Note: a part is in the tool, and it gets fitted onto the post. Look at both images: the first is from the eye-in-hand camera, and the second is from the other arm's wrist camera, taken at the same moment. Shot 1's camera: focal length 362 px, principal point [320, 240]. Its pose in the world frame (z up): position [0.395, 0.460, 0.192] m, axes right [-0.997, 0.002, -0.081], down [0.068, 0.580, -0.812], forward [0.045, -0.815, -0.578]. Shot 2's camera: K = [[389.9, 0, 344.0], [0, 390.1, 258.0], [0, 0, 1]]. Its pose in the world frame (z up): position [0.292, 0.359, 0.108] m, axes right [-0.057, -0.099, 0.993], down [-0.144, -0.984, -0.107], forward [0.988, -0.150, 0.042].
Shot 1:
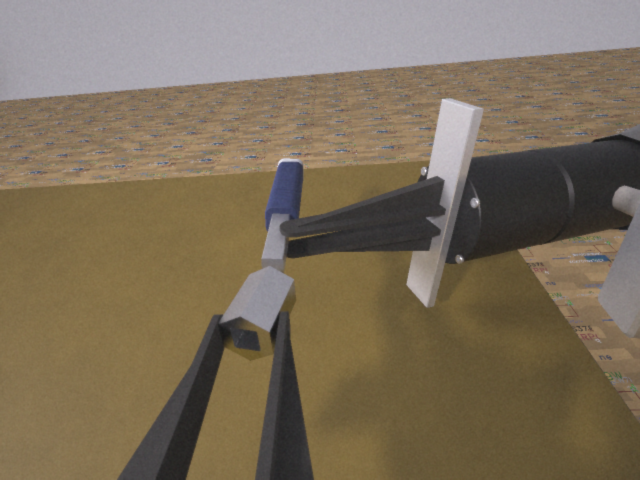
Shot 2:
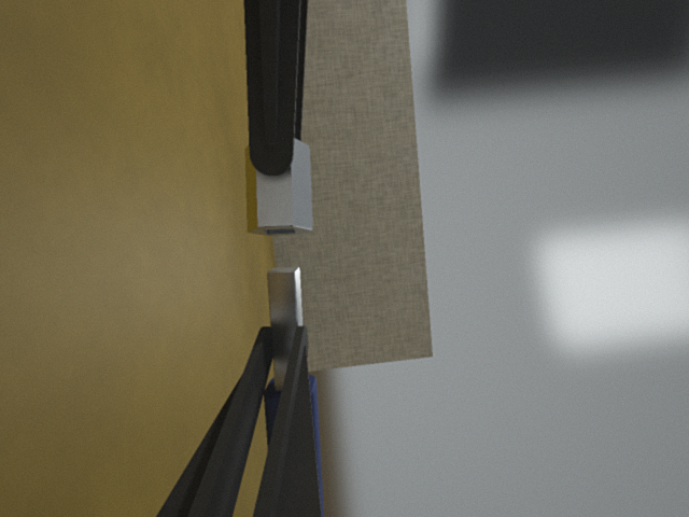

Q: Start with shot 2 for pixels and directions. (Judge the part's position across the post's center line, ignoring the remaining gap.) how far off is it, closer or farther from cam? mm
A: closer, 1.7 mm
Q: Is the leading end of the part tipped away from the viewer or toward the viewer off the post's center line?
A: Toward
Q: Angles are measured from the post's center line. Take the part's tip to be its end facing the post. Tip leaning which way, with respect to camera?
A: Toward the camera.
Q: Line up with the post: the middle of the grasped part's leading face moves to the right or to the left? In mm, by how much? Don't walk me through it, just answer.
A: Right, 0.3 mm
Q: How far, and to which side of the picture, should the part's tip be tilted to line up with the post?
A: 2° to the right
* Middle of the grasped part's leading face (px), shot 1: [273, 286]
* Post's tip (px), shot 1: [272, 267]
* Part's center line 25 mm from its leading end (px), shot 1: [249, 332]
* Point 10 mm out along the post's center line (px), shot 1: [269, 282]
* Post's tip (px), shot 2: [283, 269]
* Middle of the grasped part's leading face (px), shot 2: [280, 231]
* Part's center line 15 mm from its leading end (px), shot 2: [278, 186]
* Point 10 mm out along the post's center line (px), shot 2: [281, 240]
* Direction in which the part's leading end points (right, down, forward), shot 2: [0.05, 1.00, -0.08]
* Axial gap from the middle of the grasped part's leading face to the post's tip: 13.2 mm
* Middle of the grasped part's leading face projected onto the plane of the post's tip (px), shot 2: [282, 270]
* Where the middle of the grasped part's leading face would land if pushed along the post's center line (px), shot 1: [276, 267]
